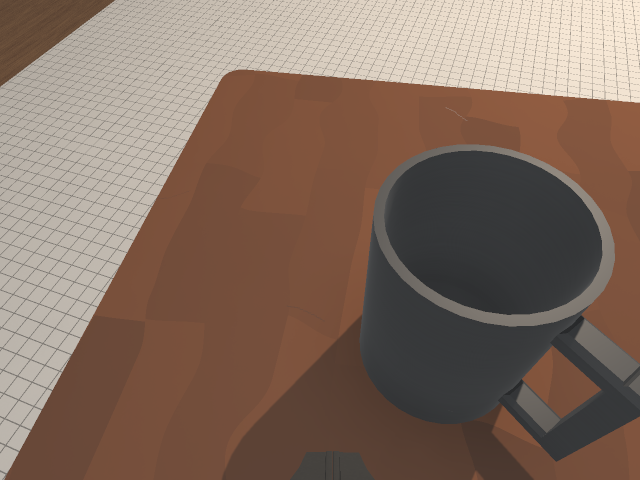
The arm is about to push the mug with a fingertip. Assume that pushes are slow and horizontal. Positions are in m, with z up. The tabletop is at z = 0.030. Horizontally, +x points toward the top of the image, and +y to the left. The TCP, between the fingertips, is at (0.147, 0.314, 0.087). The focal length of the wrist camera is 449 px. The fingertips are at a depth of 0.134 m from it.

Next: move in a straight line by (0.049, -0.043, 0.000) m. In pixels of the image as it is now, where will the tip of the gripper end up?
(448, 322)

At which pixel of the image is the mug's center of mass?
(465, 314)

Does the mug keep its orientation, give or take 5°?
Yes.
